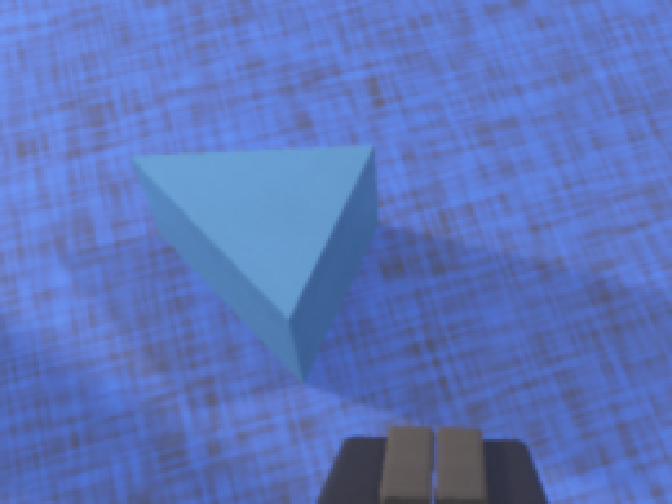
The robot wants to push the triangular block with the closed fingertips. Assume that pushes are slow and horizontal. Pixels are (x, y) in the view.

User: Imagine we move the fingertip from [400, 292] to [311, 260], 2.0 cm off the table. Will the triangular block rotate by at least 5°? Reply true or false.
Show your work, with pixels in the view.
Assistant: In the view, it goes mostly left.
The center of mass is at [272, 243].
The push's line passes through the center of mass.
Pushing left, through the center of mass, slides it with almost no turn.
Answer: false
